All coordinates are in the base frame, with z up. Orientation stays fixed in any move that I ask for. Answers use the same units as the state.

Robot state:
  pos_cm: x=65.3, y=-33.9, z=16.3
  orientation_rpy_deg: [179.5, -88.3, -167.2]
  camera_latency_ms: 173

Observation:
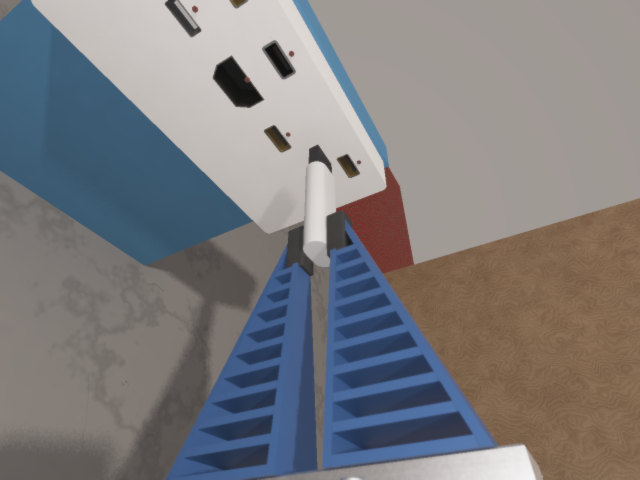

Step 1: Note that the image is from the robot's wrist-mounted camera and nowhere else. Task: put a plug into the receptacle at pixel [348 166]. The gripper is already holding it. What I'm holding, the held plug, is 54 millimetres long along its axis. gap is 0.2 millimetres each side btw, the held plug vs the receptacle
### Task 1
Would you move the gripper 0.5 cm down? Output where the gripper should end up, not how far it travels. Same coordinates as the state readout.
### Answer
x=65.3, y=-33.9, z=15.8
